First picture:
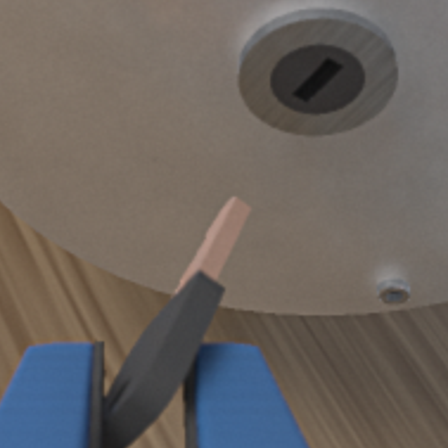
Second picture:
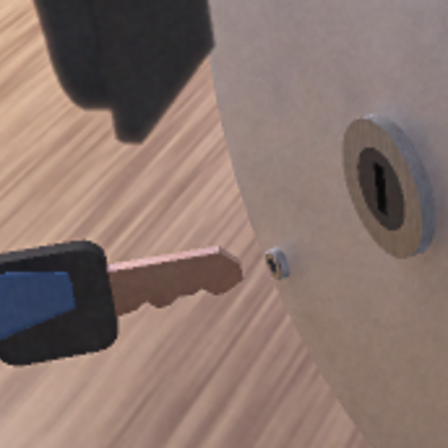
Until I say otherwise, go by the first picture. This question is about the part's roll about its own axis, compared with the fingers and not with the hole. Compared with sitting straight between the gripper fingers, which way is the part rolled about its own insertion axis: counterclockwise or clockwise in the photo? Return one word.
clockwise

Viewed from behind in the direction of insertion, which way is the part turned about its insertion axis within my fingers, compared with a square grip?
Clockwise

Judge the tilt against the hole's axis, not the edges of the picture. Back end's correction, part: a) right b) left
a

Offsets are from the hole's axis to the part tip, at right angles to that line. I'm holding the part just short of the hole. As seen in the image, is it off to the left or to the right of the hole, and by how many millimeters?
To the left, 13.4 mm

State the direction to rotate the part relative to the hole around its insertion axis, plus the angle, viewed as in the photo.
clockwise, 4.9°

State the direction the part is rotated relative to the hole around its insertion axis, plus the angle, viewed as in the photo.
counterclockwise, 4.9°

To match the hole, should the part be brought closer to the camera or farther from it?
Closer

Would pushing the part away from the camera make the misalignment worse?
Yes

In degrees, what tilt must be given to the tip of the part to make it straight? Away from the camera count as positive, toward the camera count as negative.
-13.0°

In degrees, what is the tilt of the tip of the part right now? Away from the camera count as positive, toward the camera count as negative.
+13.0°

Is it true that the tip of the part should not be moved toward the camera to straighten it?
No
